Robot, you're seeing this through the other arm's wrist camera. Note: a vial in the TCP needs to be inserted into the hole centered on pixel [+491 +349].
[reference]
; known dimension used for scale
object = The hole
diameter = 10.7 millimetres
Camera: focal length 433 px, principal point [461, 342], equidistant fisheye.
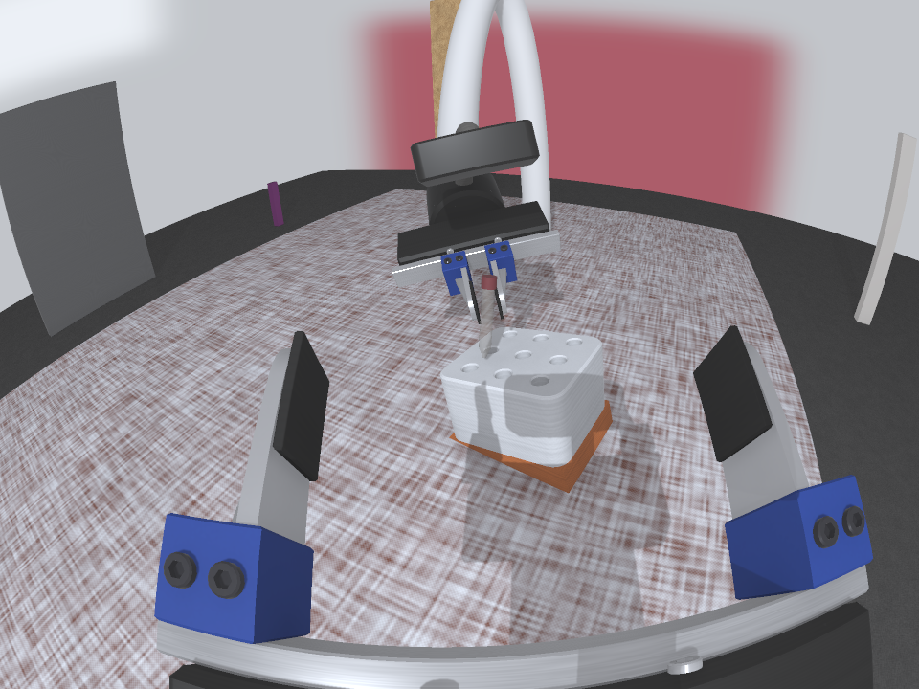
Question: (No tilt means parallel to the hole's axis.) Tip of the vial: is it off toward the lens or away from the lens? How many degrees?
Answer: Toward the lens, 4.8°

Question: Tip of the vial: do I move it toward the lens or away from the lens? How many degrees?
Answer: Away from the lens, 4.8°

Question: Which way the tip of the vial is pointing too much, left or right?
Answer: It points too much to the left.

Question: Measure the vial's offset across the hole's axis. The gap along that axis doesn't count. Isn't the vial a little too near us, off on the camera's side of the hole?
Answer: Yes

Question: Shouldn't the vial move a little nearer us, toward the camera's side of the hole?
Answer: No

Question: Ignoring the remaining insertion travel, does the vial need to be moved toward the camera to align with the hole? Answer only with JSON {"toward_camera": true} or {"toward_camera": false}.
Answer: {"toward_camera": false}

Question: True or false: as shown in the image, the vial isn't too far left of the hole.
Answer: False

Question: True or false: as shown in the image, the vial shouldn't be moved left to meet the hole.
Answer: True
